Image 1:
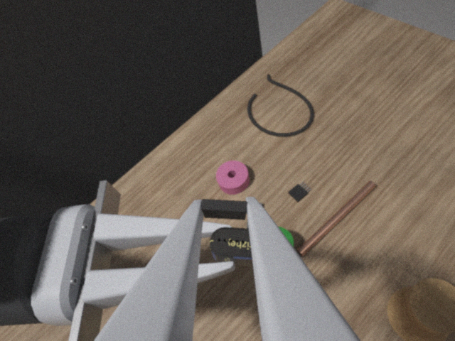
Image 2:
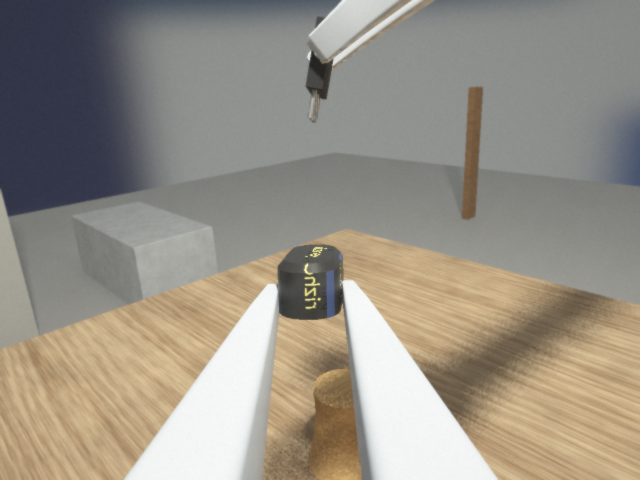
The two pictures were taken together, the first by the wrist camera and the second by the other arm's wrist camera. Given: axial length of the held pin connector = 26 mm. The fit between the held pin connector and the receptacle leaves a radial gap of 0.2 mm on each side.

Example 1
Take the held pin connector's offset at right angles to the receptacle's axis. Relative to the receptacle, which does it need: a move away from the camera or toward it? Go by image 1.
away
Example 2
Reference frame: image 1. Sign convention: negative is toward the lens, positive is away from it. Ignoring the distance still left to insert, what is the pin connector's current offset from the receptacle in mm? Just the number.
-1.9
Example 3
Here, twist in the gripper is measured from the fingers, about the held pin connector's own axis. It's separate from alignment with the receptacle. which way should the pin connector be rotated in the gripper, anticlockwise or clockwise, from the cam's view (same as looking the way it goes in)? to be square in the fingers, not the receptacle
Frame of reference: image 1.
anticlockwise
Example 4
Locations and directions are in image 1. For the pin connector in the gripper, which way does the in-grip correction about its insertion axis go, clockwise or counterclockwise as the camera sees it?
counterclockwise
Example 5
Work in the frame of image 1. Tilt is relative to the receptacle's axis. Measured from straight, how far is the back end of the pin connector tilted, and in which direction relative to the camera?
11°, toward the camera
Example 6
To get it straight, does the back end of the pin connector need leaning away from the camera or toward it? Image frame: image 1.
Away from the camera
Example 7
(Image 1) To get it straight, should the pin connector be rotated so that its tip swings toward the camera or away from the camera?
Toward the camera
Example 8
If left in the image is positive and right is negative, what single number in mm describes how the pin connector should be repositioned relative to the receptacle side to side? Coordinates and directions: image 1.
-1.7 mm
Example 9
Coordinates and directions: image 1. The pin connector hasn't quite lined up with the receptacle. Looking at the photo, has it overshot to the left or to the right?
It has overshot to the left.
